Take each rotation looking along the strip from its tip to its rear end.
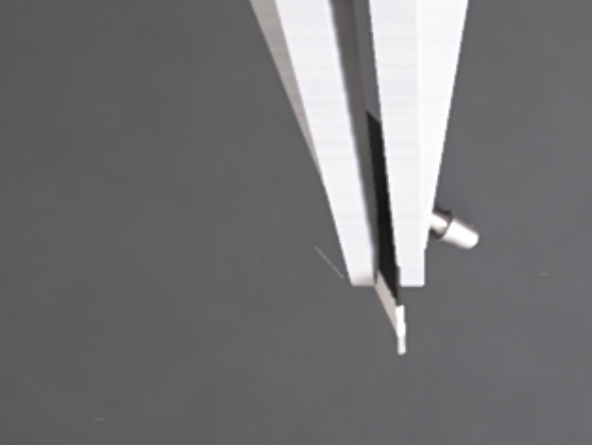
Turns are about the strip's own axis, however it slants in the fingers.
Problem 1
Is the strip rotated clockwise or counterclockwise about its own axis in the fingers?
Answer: Clockwise
